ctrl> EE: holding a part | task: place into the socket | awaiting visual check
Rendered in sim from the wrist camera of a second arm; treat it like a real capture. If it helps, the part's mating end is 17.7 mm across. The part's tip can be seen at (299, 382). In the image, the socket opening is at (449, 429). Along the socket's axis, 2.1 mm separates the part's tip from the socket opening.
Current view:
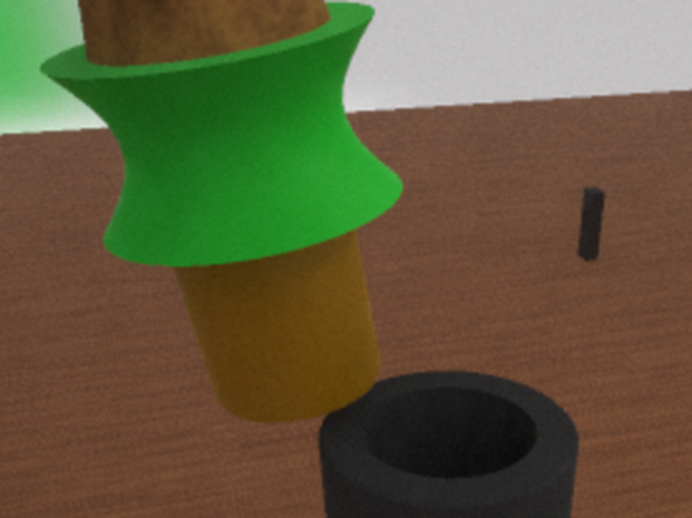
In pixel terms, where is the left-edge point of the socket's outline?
(361, 432)

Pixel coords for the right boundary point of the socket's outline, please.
(535, 426)

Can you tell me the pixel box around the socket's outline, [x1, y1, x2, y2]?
[361, 387, 536, 478]

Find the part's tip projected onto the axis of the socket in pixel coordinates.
(449, 411)

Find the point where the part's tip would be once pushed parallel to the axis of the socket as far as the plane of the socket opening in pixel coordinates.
(301, 400)

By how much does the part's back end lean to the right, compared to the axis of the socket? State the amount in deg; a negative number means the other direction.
-8

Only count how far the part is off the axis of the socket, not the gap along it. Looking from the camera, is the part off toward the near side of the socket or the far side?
Far side

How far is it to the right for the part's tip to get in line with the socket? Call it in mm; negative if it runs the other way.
15.2
